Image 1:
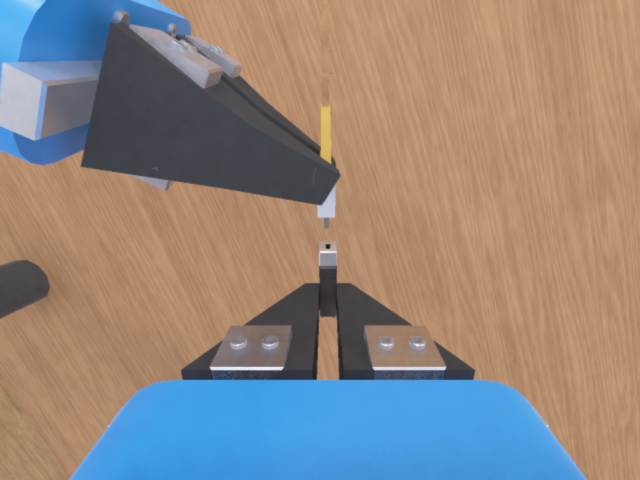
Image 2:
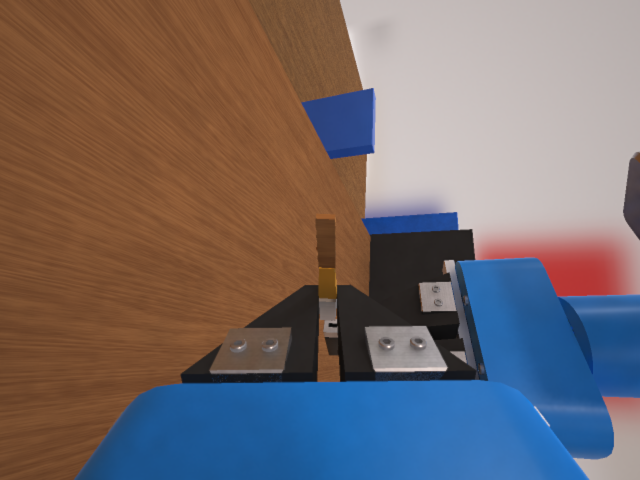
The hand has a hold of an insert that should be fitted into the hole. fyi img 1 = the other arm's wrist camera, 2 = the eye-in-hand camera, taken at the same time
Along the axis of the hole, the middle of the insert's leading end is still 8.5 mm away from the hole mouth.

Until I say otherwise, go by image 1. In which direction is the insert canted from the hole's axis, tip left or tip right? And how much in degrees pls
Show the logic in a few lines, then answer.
Tip at (326, 225)
50 mm back along its center line: (325, 85)
If it were straight, that would be at (325, 85)
The difference has a component of 0.6 px left
At about 3.11 px/mm, that's 0.6 / 3.11 = 0.2 mm
Its rear end leans asin(0.2 / 50) = 0° that way
=> 0°

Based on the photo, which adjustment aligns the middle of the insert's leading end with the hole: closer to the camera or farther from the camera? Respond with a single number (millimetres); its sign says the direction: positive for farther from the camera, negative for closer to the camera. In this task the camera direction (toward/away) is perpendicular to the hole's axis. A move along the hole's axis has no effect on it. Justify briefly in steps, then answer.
Image 1: tip at (326, 225), hole at (328, 246)
Image 2: tip at (328, 318), hole at (332, 325)
Let g be the gap along the axis, d the offset away from image 1's camera, and s the offset to the right in image 1
s ≈ -0.7 mm
In image 1 it looks 8.2 mm out along the axis: 0.89 g + 0.46 d = 8.2
In image 2 it looks -1.5 mm across the axis (right is positive): -0.97 d + 0.24 s = -1.5
Solving: g = 8.5 mm, d = 1.4 mm
=> -1.4

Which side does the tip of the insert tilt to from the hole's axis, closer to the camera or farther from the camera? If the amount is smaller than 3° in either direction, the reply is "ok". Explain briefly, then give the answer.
If it were straight, the insert would be seen about 67° from end-on
It's seen about 62° from end-on
Its rear end leans 67 - 62 = 5° closer to the camera, so its tip points farther from the camera
=> farther
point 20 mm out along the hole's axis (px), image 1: (328, 199)
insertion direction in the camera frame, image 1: [0.00, 0.89, 0.45]
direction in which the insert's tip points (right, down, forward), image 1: [0.00, 0.86, 0.52]
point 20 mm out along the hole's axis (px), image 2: (329, 306)
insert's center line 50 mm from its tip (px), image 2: (326, 256)
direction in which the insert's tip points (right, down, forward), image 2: [0.01, 0.63, 0.77]
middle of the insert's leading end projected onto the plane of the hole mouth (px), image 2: (330, 326)
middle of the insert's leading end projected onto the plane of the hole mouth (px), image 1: (326, 244)

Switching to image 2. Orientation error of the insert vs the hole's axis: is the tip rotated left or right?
left
